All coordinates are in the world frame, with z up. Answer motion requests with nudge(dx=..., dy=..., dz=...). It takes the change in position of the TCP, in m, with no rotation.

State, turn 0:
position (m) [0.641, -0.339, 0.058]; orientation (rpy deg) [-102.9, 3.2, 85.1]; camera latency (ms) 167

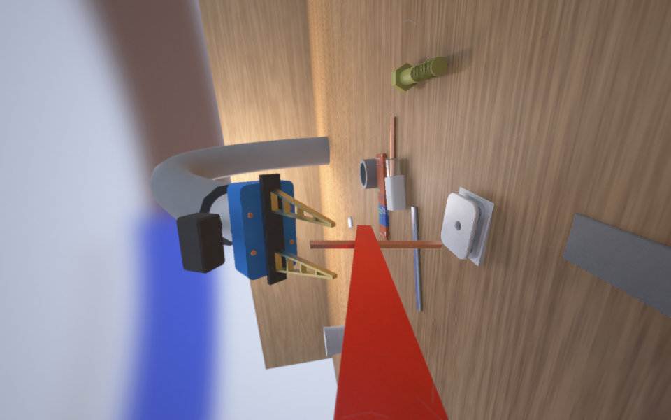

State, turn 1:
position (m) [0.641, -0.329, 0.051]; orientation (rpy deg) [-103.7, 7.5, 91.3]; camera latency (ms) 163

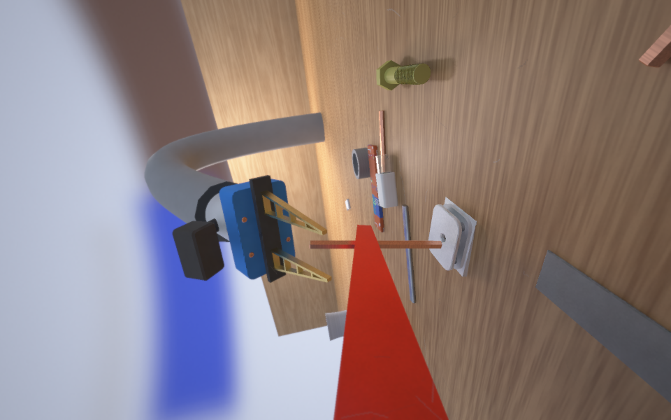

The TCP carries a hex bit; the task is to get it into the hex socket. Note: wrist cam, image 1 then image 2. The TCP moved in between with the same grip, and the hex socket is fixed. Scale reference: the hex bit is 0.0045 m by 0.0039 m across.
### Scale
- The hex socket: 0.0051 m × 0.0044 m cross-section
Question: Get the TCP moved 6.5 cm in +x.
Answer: nudge(dx=0.065, dy=0.000, dz=0.000)
